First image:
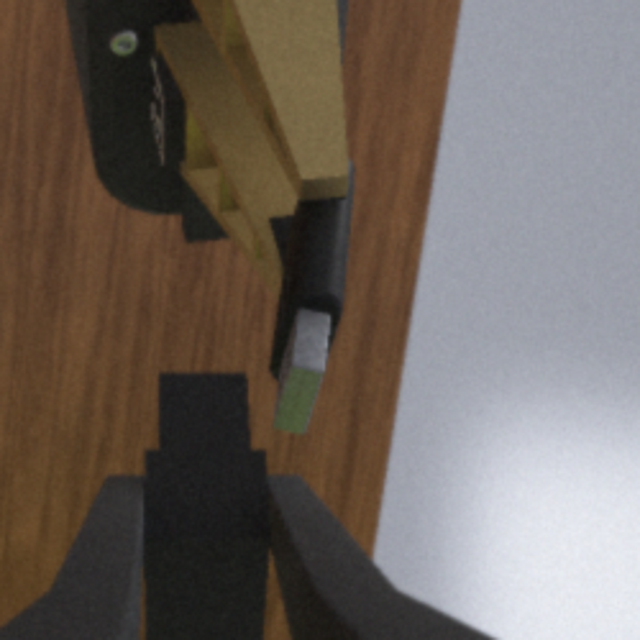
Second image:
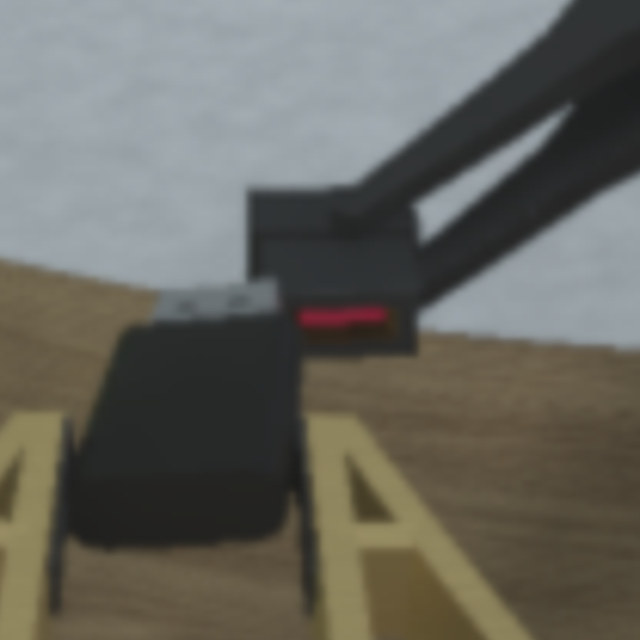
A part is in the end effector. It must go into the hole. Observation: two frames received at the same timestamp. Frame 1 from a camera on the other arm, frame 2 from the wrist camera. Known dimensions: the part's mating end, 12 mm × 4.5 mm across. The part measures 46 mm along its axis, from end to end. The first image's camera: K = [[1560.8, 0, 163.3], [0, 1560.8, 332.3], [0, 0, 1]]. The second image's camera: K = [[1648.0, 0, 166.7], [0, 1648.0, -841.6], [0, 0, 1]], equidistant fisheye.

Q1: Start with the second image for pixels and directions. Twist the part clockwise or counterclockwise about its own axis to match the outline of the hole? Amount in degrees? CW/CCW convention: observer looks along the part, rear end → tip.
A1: 9 deg clockwise
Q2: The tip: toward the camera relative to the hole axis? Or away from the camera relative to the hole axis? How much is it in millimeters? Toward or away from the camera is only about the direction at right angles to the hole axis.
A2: 14.6 mm toward
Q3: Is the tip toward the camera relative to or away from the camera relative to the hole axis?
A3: Toward
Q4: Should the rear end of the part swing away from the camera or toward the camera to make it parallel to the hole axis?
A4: Away
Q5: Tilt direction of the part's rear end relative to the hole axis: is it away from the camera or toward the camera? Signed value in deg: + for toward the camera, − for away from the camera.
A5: 9
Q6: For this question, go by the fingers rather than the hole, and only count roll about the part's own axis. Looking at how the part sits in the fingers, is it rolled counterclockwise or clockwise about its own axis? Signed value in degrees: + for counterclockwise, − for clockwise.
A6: 9
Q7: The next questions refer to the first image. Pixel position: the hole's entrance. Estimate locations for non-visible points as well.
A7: (201, 420)
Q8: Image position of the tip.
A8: (297, 401)
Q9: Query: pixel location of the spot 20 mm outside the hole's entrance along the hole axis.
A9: (198, 301)
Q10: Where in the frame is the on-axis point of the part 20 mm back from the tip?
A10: (309, 305)
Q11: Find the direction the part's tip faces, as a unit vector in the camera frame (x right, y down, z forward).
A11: [-0.15, 0.64, -0.75]
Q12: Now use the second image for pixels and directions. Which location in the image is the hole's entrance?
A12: (342, 326)
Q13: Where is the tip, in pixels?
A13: (220, 303)
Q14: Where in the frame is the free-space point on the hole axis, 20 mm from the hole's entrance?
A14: (358, 420)
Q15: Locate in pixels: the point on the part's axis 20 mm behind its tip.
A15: (203, 381)
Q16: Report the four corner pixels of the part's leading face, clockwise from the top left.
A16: (159, 290), (275, 278), (281, 316), (165, 327)
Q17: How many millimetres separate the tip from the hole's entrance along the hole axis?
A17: 15.6 mm
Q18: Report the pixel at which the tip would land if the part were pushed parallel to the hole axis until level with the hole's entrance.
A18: (218, 234)
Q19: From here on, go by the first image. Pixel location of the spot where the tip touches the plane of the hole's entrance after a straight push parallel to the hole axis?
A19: (305, 495)
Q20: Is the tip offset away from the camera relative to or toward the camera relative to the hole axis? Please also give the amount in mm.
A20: 15.2 mm away
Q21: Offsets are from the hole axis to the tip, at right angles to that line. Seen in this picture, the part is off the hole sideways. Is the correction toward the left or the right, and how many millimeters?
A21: Toward the left, 12.1 mm
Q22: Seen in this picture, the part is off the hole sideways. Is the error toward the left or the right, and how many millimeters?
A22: Toward the right, 12.1 mm
